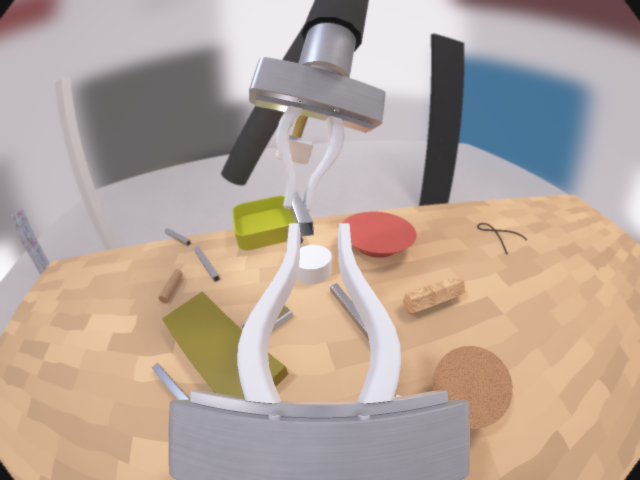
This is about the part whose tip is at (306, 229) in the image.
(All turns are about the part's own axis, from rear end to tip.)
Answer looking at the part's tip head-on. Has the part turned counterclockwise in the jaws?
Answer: yes
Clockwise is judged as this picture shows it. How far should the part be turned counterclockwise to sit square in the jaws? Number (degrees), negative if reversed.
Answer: -17
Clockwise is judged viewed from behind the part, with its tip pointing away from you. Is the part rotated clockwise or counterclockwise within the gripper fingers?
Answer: clockwise
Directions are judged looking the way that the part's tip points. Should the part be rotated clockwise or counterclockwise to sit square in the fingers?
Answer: counterclockwise
